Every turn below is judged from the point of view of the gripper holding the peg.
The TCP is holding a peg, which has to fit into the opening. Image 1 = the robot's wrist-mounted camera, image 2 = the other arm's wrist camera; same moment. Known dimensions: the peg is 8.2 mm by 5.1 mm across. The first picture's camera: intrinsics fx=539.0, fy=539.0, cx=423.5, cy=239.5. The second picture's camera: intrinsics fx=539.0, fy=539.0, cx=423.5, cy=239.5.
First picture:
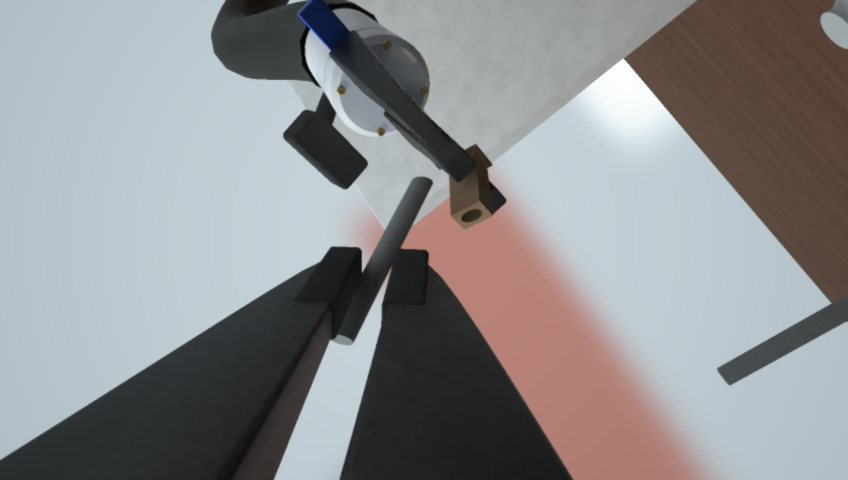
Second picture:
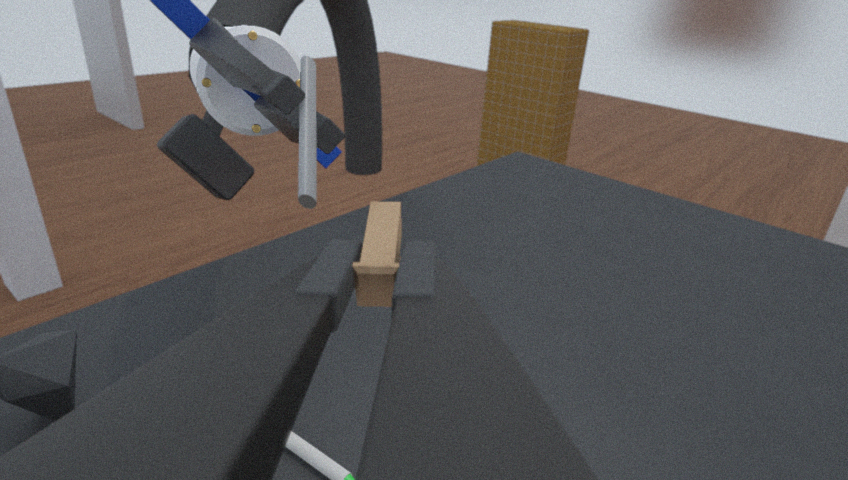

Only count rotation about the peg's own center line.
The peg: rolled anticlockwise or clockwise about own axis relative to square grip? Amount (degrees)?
anticlockwise, 27 degrees
